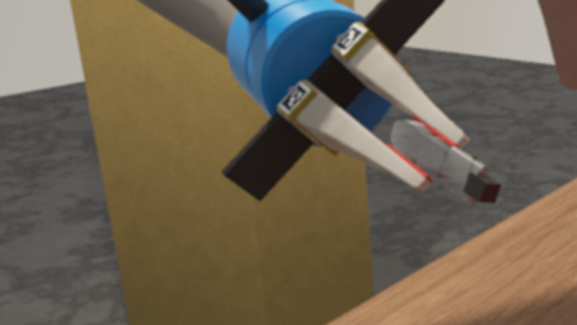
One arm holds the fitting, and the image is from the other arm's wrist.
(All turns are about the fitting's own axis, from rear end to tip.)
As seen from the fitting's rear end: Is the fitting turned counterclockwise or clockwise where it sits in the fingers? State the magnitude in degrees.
clockwise, 29 deg
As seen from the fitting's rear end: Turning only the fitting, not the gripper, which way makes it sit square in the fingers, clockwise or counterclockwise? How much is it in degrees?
counterclockwise, 29 deg
